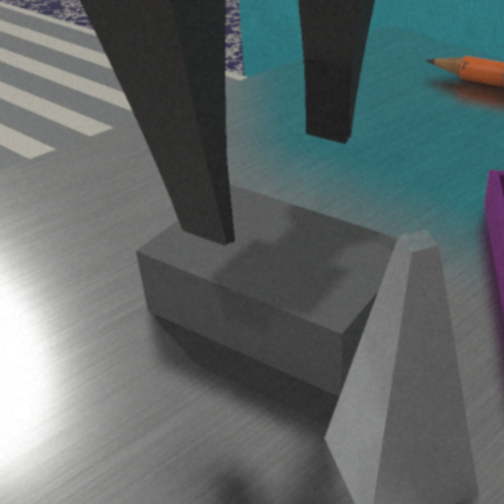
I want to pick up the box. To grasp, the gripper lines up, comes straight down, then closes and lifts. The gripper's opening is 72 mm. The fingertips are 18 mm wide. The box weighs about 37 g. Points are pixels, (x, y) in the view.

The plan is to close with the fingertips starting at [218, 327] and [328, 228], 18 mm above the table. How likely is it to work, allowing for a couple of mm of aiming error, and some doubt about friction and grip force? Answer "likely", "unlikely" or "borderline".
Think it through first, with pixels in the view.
Way in: clear.
The fingers overlap it by 12 mm from their tips.
Width at the pads: 56 mm
Once gripped, the pads press on it head-on.
Weight: about 37 g
Center of mass: [278, 278], 0 mm horizontally from the middle of where it's gripped
The pads can hold that.
Answer: likely
